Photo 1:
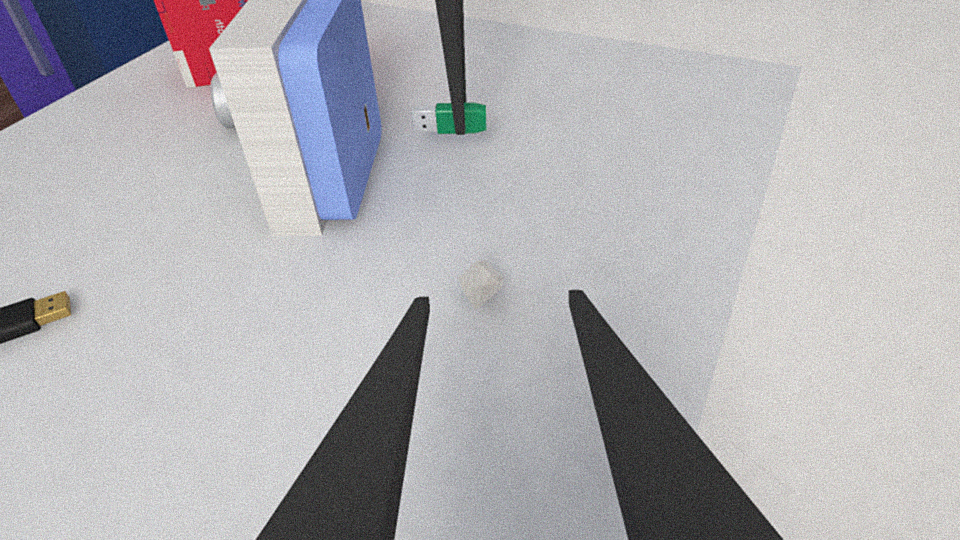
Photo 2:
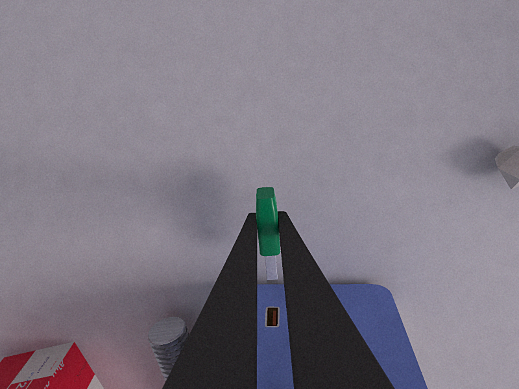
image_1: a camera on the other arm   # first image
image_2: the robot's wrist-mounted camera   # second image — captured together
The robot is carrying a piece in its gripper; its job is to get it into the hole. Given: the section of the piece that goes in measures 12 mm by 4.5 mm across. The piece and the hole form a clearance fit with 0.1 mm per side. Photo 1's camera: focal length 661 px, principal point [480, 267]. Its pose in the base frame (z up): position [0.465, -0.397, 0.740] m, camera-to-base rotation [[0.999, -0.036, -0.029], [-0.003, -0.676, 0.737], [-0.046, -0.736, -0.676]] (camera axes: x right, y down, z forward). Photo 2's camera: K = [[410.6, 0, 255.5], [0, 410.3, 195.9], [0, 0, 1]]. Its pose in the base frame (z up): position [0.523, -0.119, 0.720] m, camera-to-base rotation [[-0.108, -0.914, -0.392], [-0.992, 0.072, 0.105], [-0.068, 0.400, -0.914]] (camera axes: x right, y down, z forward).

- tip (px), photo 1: [412, 119]
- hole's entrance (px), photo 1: [366, 118]
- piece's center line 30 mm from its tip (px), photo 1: [473, 118]
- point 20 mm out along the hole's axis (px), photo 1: [406, 118]
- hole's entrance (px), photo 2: [272, 316]
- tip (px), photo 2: [271, 272]
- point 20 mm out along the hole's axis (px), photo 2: [270, 279]
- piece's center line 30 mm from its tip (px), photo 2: [266, 207]
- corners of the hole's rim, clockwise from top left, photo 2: [267, 307], [277, 307], [277, 326], [266, 326]
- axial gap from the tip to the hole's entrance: 23 mm
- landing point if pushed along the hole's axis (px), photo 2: [273, 316]
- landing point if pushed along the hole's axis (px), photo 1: [366, 119]
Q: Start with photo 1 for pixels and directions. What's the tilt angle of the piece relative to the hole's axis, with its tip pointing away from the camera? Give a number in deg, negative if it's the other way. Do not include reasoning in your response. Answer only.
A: -2
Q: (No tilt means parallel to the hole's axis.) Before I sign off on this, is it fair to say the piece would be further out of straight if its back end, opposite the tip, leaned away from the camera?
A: Yes
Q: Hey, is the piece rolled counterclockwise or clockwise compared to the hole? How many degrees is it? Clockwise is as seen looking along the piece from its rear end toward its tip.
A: counterclockwise, 4 deg
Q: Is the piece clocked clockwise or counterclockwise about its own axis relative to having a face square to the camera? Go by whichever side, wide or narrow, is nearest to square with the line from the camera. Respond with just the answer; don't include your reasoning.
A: counterclockwise
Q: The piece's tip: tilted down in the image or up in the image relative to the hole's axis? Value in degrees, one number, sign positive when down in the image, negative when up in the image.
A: 0
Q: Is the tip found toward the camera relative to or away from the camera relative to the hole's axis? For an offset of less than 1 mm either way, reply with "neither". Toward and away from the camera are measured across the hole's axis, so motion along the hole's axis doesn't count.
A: neither
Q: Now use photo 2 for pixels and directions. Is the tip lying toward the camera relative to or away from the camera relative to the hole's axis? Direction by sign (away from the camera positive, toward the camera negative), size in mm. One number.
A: 0
